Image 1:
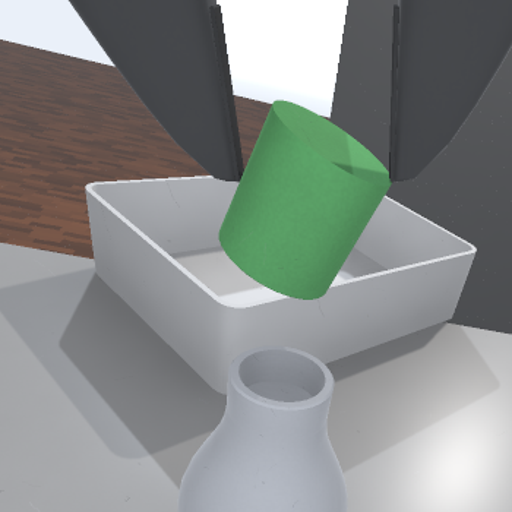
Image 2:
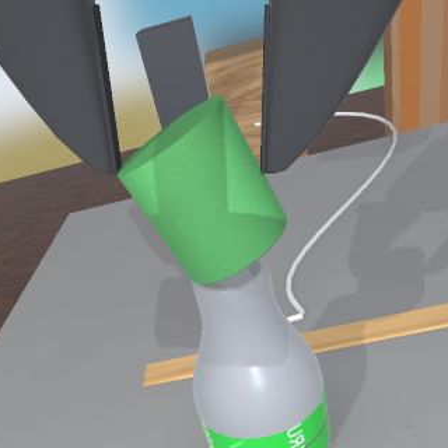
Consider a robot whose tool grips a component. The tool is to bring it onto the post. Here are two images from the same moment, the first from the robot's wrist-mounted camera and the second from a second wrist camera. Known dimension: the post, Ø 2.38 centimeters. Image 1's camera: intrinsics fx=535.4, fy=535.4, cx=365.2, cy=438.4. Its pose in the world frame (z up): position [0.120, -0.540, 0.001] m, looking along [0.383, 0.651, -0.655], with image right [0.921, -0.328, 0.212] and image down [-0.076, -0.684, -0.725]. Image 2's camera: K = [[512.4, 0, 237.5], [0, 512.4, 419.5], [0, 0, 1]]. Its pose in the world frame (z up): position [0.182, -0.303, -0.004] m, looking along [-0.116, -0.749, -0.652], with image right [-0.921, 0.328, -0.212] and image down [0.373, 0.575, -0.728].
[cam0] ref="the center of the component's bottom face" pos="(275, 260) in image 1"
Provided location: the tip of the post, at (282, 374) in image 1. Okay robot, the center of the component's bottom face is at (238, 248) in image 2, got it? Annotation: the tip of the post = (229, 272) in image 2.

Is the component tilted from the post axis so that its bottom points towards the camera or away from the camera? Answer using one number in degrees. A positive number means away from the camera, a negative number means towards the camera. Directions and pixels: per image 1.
1

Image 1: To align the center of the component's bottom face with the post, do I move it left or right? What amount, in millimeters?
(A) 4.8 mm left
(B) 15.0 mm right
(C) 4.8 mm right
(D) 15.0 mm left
C

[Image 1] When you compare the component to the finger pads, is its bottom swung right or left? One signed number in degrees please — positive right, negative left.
-31

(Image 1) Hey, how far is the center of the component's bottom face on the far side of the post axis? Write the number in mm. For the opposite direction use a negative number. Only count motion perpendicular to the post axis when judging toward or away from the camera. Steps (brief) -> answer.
Image 1: bottom at (275, 260), post at (282, 374)
Image 2: bottom at (238, 248), post at (229, 272)
Let g be the gap along the axis, d the offset away from image 1's camera, and s the offset to the right in image 1
s ≈ -4.8 mm
In image 1 it looks 26.0 mm out along the axis: 0.81 g + 0.59 d + 0.01 s = 26.0
In image 2 it looks 5.0 mm out along the axis: 0.91 g - 0.42 d + 0.03 s = 5.0
Solving: g = 15.9 mm, d = 22.3 mm
=> 22.3

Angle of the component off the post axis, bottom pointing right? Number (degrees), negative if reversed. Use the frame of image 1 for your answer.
-19

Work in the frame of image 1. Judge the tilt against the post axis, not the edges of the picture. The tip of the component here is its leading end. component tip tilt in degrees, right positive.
-19

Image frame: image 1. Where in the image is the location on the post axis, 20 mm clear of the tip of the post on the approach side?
(293, 294)

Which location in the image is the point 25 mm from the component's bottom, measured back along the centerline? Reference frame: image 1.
(325, 162)

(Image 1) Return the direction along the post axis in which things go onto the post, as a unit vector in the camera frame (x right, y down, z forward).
[-0.21, 0.73, 0.66]

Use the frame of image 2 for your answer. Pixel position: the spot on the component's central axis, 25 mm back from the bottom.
(179, 153)

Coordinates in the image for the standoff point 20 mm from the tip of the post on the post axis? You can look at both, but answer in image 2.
(213, 205)

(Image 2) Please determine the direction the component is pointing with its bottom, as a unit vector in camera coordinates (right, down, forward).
[0.52, 0.64, 0.57]

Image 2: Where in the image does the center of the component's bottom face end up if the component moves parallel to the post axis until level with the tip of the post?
(250, 304)

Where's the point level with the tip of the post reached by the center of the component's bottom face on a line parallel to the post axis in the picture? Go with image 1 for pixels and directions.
(268, 320)

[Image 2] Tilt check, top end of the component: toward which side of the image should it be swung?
Right

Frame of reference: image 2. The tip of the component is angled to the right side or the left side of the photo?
It is angled to the right side.
